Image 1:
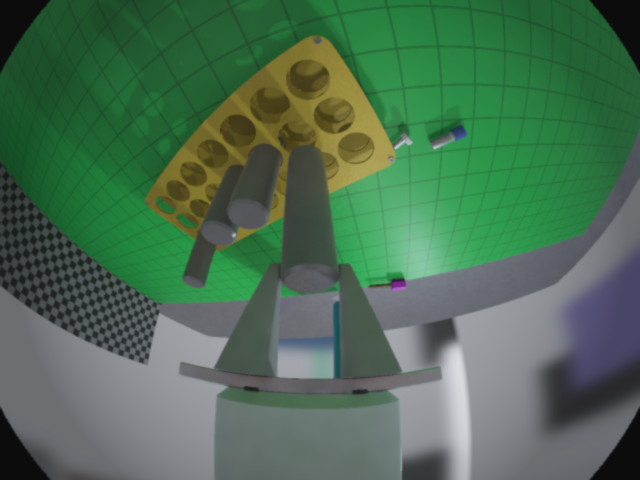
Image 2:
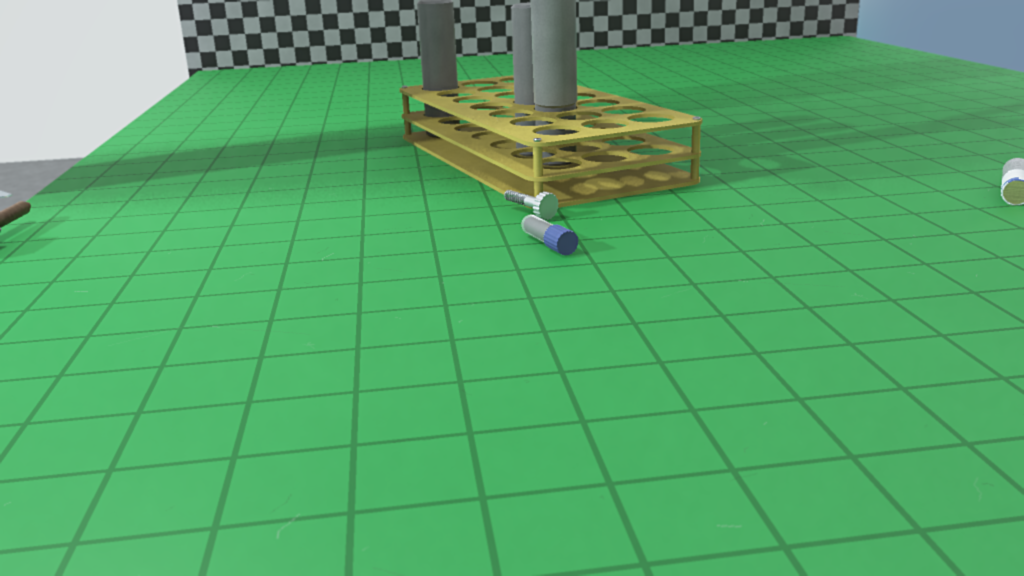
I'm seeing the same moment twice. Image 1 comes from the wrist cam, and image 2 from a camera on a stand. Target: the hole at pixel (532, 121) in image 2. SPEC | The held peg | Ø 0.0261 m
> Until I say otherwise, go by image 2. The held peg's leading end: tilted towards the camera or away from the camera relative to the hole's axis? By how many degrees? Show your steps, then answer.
If it were straight, the held peg would be seen about 80° from end-on
It's seen about 77° from end-on
Its rear end leans 80 - 77 = 3° towards the camera, so its leading end points away from the camera
Final answer: 3° away
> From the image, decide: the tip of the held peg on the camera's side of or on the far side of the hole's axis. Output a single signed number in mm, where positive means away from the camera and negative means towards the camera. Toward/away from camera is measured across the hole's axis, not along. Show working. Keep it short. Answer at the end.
Image 2: leading end at (555, 103), hole at (532, 121)
Image 1: leading end at (306, 159), hole at (321, 166)
Let g be the gap along the axis, d the offset away from image 2's camera, and s the offset to the right in image 2
s ≈ 14.0 mm
In image 2 it looks 10.0 mm out along the axis: 0.98 g + 0.19 d = 10.0
In image 1 it looks -10.6 mm across the axis (right is positive): -0.99 d - 0.12 s = -10.6
Solving: g = 8.5 mm, d = 9.0 mm
Final answer: 9.0
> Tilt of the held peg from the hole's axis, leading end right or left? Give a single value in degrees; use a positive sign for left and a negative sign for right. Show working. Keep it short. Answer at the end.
Leading end at (555, 103)
50 mm back along its center line: (553, 18)
If it were straight, that would be at (554, 17)
The difference has a component of 0.5 px left
At about 1.72 px/mm, that's 0.5 / 1.72 = 0.3 mm
Its rear end leans asin(0.3 / 50) = 0° that way
Final answer: 0
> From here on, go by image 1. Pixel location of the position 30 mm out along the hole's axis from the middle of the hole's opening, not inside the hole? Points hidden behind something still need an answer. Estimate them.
(321, 191)
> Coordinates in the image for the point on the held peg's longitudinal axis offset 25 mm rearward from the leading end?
(306, 179)
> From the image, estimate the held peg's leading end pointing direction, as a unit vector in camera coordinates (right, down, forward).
[-0.06, -0.79, 0.61]
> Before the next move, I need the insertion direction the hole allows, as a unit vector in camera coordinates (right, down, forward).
[0.00, -0.79, 0.61]
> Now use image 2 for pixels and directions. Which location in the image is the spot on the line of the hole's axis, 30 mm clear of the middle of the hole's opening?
(531, 70)
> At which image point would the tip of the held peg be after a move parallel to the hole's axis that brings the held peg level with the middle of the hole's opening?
(556, 117)
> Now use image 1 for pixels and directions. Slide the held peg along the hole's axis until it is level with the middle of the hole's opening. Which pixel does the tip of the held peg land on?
(306, 153)
